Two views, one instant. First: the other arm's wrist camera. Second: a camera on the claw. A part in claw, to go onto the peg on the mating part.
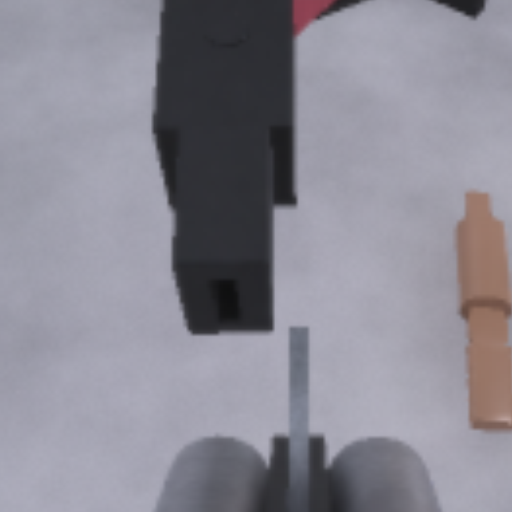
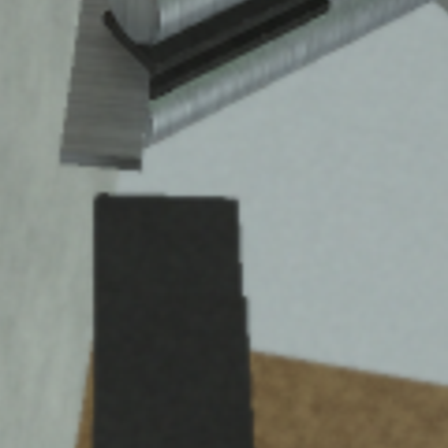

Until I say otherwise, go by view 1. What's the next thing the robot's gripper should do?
Tilt the part's tail end 4.8 degrees away from the camera, pivoting on its leading end. Move the part 9.0 mm right and 8.5 mm away from the camera. Then slide it straight on.
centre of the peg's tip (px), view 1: [298, 347]
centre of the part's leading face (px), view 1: [225, 301]
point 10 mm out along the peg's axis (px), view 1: [298, 278]
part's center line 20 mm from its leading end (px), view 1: [228, 159]
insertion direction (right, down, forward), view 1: [-0.01, 0.94, -0.35]
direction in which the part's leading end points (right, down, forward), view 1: [0.00, 0.96, -0.27]
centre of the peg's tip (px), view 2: [101, 161]
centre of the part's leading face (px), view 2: [164, 221]
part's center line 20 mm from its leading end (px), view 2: [166, 344]
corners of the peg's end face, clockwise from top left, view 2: [60, 151], [142, 158], [141, 171], [60, 163]
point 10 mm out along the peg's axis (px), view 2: [93, 221]
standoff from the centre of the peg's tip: 1.3 mm
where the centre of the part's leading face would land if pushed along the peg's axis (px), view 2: [165, 213]
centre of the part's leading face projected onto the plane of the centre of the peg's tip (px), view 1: [225, 311]

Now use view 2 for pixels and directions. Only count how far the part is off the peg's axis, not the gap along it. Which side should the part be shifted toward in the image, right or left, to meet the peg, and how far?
Left, 9.2 mm

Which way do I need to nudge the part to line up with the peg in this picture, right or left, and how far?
Left, 9.2 mm

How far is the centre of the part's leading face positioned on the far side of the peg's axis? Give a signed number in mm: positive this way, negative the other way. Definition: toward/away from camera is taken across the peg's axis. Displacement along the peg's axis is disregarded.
8.3

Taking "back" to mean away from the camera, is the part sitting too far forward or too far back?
too far back
